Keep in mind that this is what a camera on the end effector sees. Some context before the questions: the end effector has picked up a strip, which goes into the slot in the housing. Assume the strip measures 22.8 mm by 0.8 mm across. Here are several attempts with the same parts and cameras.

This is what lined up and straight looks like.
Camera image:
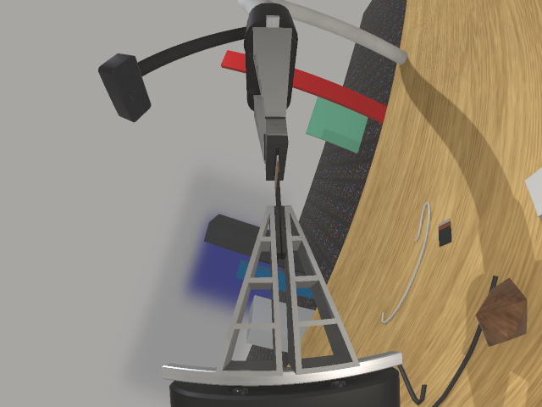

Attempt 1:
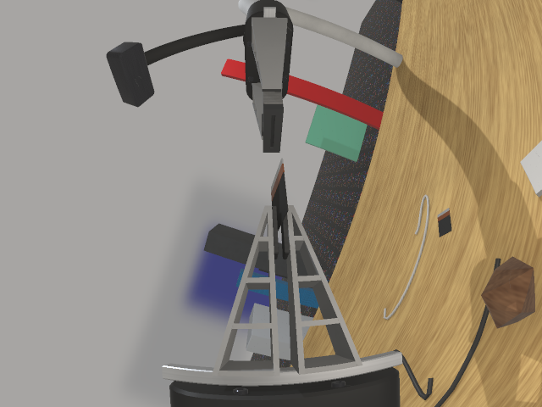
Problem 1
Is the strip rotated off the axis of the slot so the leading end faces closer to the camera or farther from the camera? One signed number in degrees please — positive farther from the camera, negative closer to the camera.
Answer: 6.8
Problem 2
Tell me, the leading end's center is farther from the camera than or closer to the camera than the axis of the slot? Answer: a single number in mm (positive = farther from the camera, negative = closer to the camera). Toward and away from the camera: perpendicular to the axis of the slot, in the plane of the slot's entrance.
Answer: 11
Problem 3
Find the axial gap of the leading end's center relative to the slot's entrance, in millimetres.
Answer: 21 mm

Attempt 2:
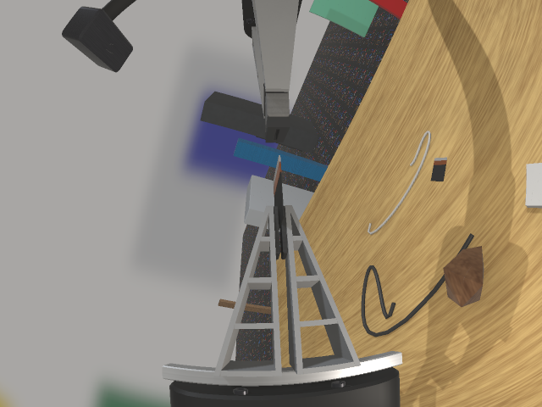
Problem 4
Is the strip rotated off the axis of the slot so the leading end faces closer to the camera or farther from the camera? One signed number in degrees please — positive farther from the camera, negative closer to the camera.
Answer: 30.4
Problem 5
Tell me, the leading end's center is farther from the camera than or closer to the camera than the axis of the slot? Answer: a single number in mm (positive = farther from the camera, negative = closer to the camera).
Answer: 3
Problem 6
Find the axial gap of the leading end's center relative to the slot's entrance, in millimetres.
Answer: 17 mm

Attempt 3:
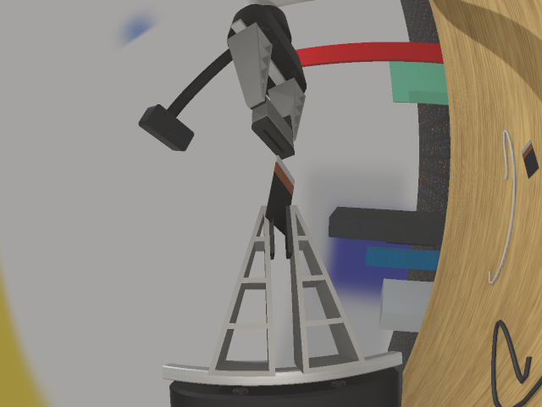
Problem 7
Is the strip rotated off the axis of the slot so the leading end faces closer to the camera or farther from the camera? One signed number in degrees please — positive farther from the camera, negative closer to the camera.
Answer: -1.3
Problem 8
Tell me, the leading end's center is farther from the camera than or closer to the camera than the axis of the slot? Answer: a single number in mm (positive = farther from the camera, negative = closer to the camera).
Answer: -2
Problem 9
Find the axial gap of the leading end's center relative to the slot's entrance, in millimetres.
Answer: 21 mm

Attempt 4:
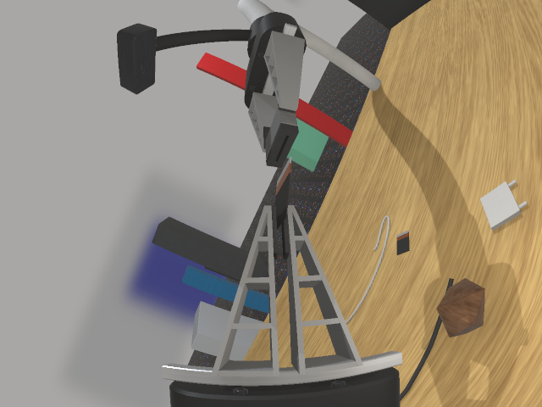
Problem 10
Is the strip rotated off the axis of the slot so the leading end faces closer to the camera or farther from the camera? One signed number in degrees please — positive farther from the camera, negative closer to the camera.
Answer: -0.4
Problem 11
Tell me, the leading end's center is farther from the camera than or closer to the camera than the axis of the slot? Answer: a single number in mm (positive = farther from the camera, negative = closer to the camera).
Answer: -6
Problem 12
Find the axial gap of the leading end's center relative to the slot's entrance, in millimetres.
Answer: 20 mm

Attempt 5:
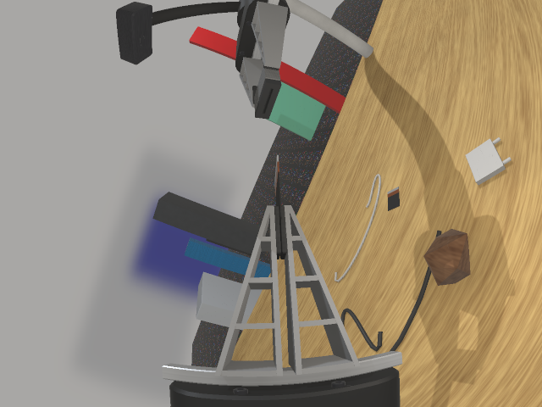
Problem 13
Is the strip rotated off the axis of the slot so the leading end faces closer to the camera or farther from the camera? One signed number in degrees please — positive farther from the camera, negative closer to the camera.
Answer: 4.5
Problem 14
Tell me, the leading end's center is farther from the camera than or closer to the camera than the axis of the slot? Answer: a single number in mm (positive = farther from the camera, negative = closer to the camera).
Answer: -4
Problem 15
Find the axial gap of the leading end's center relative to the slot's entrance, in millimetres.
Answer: 58 mm

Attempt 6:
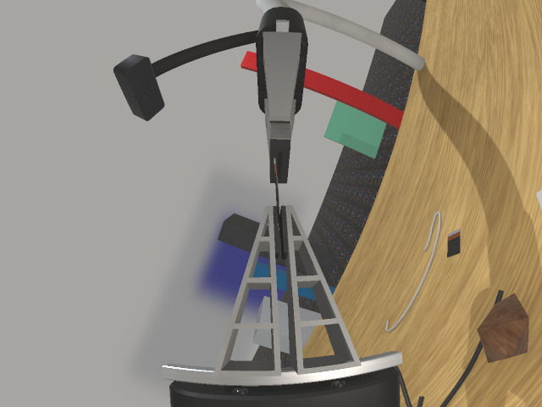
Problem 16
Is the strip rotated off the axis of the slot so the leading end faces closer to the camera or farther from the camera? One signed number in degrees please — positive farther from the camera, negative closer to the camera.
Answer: 10.4
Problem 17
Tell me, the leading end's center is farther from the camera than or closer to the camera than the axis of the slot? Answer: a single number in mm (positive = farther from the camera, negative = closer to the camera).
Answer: 1
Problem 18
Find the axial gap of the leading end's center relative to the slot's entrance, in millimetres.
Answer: 4 mm

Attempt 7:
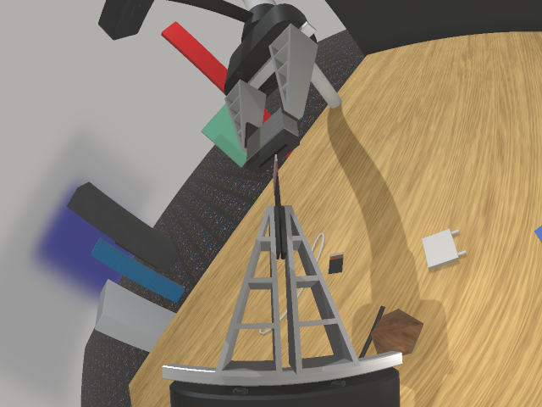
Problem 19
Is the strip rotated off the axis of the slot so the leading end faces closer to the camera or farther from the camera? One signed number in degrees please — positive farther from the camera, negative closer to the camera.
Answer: -5.1
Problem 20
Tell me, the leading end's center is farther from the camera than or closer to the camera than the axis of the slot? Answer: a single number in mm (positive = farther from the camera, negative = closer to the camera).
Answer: 1
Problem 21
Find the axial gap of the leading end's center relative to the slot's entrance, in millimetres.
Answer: 6 mm
